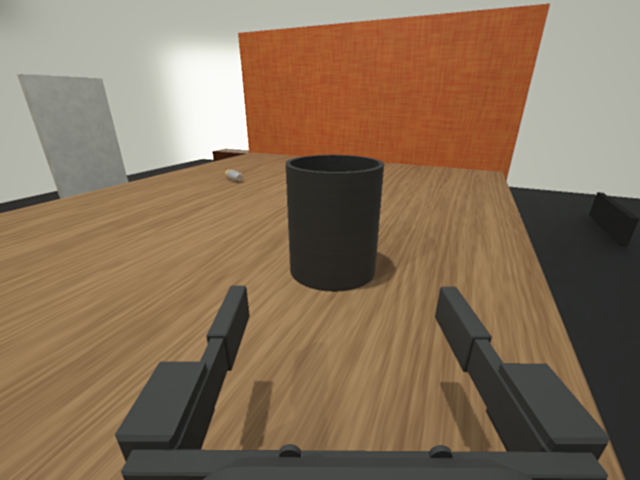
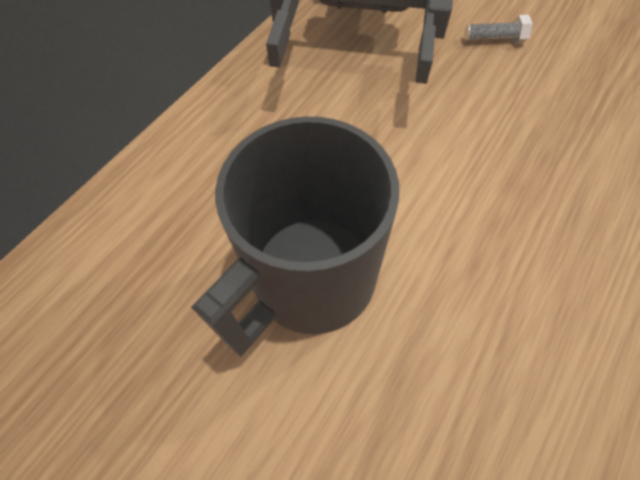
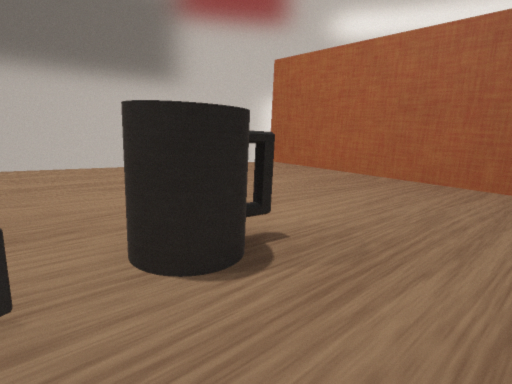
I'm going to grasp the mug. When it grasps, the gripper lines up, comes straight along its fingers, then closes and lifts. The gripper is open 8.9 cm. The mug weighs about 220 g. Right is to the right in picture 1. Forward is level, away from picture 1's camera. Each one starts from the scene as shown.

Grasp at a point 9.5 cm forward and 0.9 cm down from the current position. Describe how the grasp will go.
It slips out as the fingers close.

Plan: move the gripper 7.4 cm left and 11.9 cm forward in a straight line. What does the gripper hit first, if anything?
The mug

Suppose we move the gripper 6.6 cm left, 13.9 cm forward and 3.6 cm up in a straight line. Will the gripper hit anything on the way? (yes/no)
yes

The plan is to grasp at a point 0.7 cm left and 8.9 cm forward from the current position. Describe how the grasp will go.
A finger catches its edge, and pushes it aside.

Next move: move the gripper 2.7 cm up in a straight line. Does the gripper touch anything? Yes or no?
No

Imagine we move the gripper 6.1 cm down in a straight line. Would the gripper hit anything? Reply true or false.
true
